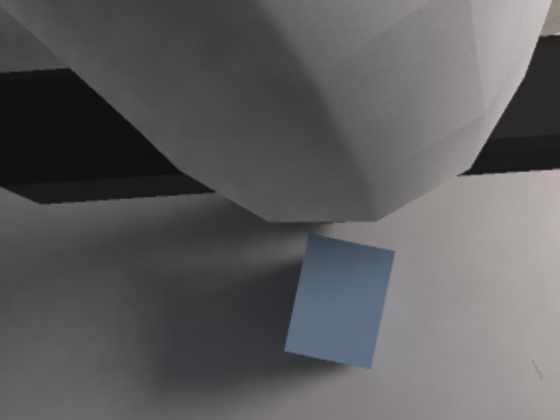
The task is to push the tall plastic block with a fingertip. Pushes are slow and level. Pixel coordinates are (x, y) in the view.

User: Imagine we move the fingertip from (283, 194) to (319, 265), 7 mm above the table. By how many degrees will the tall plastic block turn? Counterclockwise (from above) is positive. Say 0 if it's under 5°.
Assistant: 0
